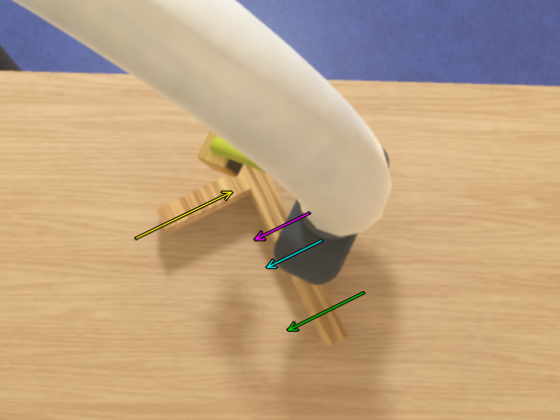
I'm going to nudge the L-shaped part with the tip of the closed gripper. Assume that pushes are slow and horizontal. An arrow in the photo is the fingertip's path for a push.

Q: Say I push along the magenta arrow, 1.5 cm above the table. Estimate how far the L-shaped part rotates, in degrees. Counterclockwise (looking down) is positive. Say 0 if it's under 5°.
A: 0

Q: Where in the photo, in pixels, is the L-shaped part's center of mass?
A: (263, 236)

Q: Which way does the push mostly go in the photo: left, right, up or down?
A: left
